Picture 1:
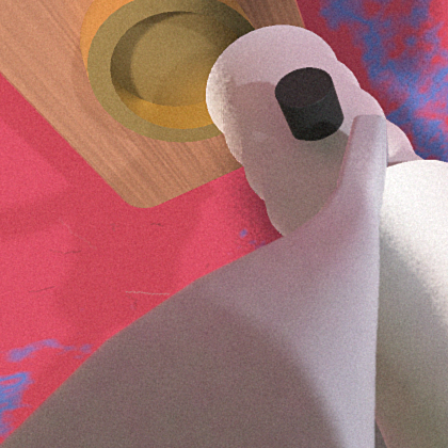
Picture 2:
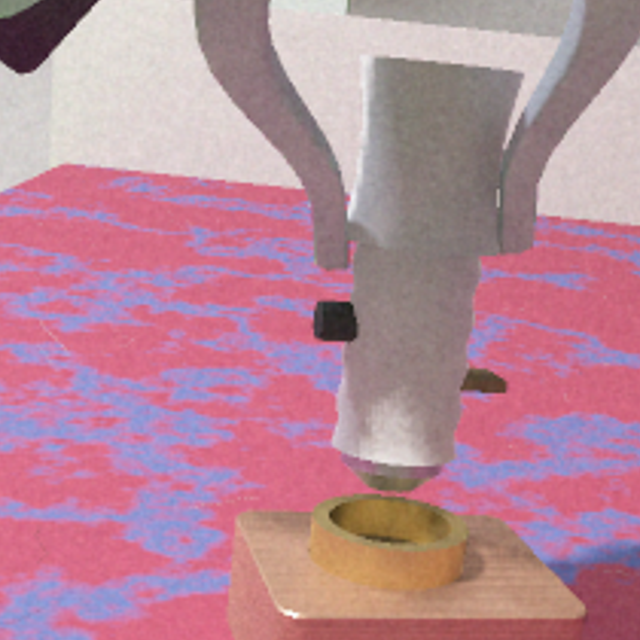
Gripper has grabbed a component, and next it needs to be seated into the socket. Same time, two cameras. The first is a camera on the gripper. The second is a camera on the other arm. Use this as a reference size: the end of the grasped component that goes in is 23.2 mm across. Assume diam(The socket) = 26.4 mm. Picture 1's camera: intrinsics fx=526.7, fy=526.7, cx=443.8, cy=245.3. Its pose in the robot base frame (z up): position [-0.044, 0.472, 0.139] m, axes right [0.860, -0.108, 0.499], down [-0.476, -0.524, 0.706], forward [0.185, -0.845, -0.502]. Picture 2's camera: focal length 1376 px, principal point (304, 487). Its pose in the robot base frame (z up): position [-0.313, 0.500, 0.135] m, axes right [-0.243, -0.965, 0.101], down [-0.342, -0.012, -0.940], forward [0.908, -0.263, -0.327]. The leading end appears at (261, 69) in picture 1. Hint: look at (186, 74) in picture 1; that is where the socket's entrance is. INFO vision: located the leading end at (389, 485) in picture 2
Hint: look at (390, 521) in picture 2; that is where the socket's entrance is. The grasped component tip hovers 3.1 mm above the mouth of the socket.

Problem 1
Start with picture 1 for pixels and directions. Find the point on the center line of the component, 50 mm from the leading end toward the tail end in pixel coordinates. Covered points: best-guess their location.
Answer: (375, 228)

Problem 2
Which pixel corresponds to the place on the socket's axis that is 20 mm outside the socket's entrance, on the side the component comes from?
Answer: (213, 133)

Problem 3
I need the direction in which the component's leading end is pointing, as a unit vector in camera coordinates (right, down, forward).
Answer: [-0.54, -0.69, 0.48]

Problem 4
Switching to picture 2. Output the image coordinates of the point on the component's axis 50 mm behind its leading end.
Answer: (417, 261)

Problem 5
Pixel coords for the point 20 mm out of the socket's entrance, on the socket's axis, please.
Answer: (402, 432)

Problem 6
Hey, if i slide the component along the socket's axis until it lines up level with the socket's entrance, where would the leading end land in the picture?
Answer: (387, 498)

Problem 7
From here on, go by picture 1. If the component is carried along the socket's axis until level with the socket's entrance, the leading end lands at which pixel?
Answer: (257, 61)

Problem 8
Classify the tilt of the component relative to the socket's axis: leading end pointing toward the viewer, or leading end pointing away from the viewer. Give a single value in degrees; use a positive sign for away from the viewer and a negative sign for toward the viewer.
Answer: -1

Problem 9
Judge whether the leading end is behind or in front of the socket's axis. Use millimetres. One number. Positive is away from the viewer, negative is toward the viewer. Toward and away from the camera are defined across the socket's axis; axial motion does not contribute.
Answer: 3.3

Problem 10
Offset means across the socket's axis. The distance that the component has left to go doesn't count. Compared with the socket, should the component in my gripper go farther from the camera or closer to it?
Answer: It should go closer to the camera.

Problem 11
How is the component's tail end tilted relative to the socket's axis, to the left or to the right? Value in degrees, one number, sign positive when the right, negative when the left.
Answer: 3

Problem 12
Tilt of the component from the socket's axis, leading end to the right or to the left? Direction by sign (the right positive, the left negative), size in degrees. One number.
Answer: -3
